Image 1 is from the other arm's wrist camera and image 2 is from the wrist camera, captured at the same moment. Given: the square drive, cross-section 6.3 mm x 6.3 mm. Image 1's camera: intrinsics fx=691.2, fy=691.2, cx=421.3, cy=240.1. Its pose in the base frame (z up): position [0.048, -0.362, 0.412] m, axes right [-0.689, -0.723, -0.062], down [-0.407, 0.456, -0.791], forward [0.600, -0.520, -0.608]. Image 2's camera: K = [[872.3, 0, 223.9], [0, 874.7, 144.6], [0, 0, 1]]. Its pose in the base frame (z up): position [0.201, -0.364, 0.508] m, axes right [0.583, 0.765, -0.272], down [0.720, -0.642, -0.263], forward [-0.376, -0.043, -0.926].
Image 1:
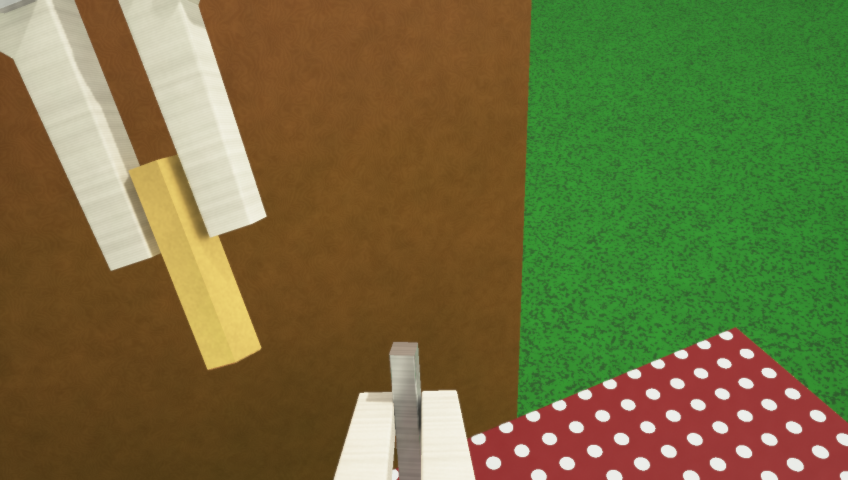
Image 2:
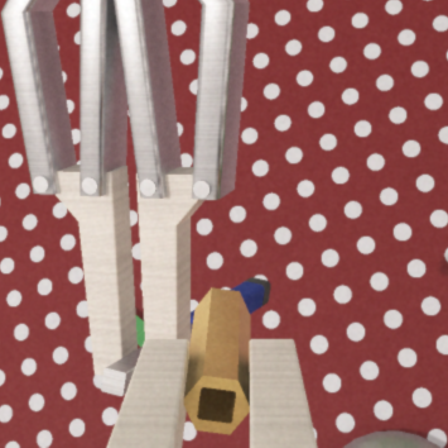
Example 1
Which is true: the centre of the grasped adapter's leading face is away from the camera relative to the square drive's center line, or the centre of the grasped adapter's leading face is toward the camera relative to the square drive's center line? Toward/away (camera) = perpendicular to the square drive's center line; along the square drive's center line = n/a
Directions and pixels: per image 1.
Toward
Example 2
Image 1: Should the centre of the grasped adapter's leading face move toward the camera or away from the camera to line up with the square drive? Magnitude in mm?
Away, 16.8 mm
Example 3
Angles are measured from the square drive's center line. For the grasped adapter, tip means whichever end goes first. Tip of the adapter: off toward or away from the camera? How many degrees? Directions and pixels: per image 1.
Toward, 16°
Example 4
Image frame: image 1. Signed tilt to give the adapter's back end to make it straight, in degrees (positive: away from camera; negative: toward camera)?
-16°
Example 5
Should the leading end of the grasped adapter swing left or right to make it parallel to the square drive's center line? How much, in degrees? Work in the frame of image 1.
Left, 13°
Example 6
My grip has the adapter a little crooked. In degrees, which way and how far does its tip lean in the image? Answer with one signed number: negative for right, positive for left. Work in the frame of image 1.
-13°
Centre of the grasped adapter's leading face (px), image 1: [234, 356]
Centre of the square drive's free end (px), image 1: [403, 348]
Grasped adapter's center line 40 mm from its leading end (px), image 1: [163, 175]
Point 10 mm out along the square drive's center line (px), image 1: [401, 313]
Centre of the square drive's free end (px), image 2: [113, 382]
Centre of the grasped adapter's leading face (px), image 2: [222, 311]
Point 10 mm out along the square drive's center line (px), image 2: [96, 392]
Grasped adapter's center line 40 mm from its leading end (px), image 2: [217, 397]
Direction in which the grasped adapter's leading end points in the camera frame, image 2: [0.03, -0.23, 0.97]
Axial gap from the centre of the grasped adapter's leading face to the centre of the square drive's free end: 14.0 mm
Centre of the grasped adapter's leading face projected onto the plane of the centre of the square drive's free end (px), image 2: [239, 301]
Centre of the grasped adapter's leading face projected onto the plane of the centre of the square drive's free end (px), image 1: [244, 412]
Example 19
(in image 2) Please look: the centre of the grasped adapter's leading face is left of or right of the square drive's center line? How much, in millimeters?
Right, 34.5 mm
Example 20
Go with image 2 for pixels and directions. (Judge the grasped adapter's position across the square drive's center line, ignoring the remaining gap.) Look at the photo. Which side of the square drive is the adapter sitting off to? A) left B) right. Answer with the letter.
B
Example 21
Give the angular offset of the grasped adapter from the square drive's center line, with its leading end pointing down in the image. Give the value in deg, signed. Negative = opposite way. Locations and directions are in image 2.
-13
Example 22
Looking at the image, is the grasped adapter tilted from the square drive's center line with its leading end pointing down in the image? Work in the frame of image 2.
No
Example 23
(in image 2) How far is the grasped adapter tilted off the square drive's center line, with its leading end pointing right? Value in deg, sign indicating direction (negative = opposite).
-15
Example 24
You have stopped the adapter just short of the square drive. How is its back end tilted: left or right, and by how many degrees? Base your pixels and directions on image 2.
Right, 15°
